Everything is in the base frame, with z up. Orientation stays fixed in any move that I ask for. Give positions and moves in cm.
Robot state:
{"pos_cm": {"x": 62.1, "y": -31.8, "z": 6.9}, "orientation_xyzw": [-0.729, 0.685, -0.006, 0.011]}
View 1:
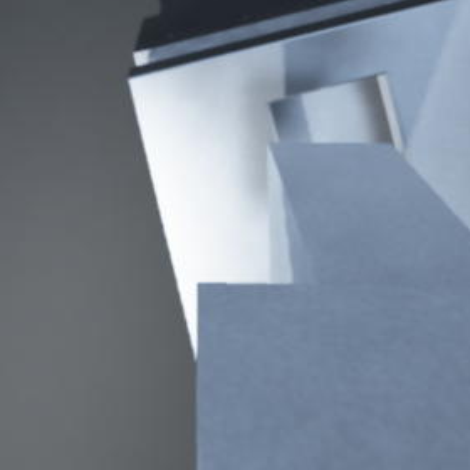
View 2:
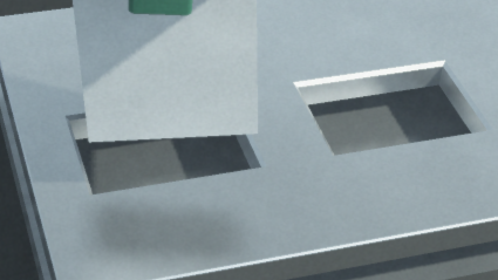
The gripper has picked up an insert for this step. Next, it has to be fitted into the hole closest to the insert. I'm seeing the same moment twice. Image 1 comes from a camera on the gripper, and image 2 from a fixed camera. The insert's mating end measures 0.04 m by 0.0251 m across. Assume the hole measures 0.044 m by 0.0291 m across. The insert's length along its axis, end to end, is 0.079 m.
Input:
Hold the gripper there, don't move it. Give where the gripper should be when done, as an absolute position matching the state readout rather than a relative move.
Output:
{"x": 62.1, "y": -31.8, "z": 6.9}
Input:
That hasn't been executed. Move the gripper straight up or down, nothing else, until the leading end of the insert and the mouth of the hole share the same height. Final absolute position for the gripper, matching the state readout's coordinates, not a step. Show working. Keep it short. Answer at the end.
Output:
Now at {"x": 62.1, "y": -31.8, "z": 6.9}
Move by {"x": 0.0, "y": 0.0, "z": -2.2}
x: 62.1 + 0.0 = 62.1
y: -31.8 + 0.0 = -31.8
z: 6.9 - 2.2 = 4.7
=> {"x": 62.1, "y": -31.8, "z": 4.7}
